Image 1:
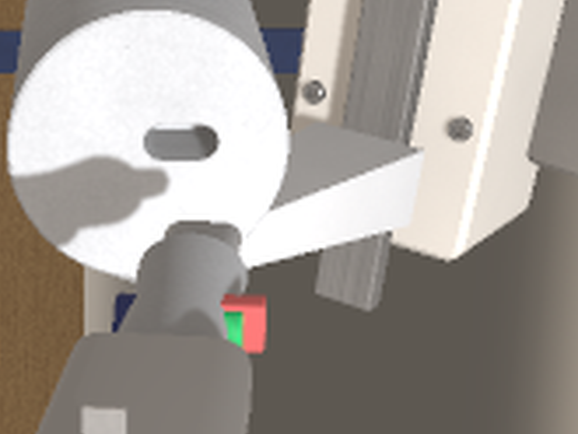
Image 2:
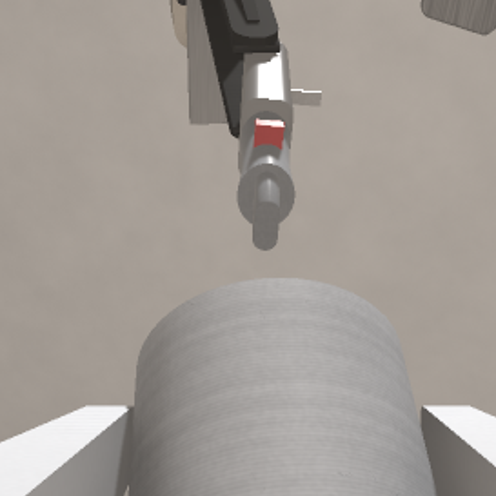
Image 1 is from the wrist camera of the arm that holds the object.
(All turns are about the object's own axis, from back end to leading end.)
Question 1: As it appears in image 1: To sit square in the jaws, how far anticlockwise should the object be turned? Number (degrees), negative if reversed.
-2.3
